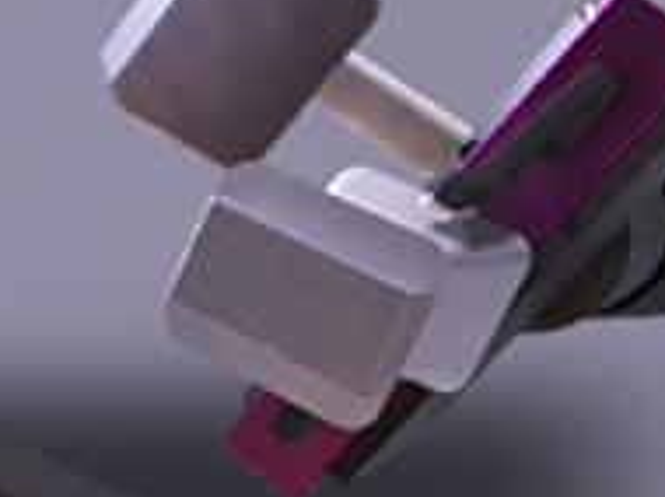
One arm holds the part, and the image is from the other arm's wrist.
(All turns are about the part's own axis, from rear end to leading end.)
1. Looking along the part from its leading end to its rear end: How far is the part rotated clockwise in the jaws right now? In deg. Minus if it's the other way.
-15
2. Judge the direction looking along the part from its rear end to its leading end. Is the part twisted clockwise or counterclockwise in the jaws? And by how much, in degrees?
clockwise, 15°
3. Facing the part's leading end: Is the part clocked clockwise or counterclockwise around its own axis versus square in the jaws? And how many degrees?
counterclockwise, 15°
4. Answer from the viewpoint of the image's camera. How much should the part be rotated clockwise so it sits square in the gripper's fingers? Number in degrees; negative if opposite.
15
